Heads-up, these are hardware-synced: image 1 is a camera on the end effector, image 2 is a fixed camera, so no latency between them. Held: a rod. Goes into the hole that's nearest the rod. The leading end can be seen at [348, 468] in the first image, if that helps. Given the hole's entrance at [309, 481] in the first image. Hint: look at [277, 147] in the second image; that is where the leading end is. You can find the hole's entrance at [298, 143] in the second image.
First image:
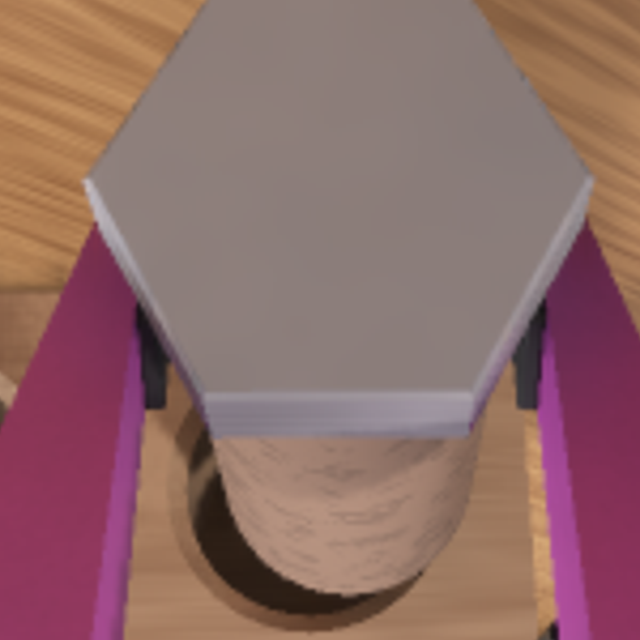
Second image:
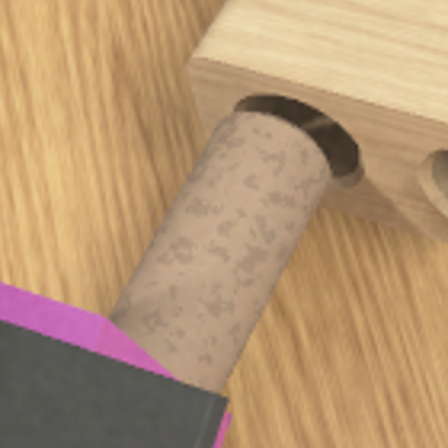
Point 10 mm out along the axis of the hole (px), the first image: [308, 459]
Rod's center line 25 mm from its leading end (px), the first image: [346, 406]
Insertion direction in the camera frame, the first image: [0.00, 0.50, 0.87]
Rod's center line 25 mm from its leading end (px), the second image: [227, 239]
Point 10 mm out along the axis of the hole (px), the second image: [278, 179]
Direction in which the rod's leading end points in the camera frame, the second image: [0.38, -0.73, 0.56]
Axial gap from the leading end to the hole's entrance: 1.8 mm
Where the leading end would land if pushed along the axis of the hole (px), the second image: [280, 140]
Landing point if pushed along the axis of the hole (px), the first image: [348, 472]
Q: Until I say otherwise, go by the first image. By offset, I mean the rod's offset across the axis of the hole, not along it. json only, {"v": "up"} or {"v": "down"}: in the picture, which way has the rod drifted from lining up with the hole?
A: {"v": "up"}
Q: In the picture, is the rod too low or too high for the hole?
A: It's too high in the picture.
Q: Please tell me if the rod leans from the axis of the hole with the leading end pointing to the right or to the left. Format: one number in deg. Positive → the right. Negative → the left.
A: 0.7
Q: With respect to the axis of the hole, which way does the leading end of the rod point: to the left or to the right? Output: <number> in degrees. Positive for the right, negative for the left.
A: 0.7
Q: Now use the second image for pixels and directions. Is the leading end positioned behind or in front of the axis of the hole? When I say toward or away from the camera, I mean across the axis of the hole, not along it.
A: Behind
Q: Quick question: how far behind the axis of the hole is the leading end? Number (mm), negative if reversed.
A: 2.6
